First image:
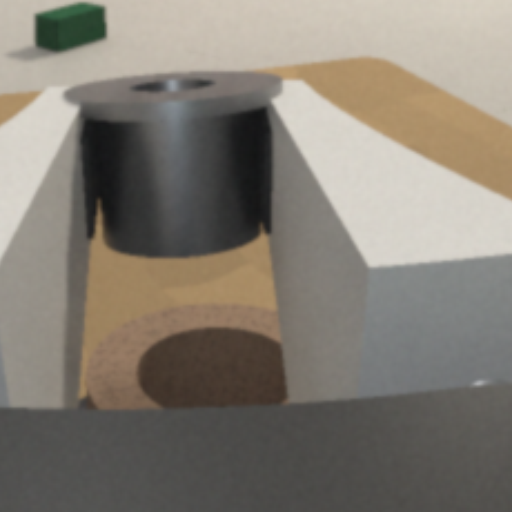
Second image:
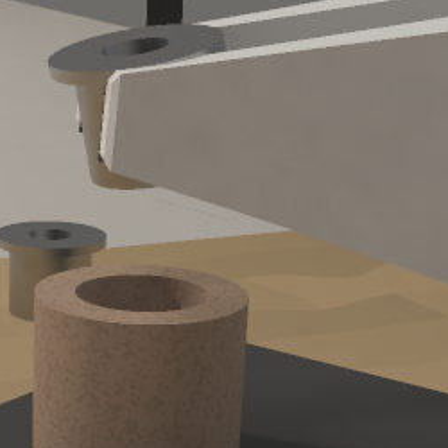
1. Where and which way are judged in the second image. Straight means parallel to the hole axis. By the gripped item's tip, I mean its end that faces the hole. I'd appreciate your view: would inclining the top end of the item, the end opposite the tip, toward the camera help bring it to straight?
No

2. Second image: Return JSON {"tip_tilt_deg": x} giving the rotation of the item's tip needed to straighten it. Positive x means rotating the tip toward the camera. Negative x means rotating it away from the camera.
{"tip_tilt_deg": 6}

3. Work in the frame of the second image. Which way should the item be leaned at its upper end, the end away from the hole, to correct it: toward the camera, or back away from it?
Back away from it

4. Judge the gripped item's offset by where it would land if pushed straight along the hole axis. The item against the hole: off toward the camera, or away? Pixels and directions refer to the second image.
toward the camera

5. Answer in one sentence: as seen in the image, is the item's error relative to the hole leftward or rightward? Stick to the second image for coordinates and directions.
Its error is rightward.

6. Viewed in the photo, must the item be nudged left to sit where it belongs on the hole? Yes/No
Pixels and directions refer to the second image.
Yes

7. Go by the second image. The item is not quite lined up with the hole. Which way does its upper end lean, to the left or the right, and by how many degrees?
To the left, 10°

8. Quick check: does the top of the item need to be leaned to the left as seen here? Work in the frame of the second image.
No.

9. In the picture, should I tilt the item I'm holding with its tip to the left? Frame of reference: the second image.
Yes
